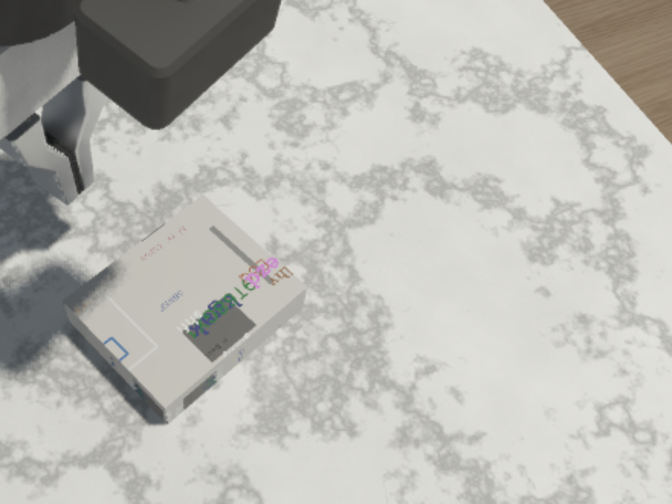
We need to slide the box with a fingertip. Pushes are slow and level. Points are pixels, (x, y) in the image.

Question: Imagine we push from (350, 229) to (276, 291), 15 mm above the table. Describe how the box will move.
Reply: It slides, and turns clockwise by about 10° (seen from above).
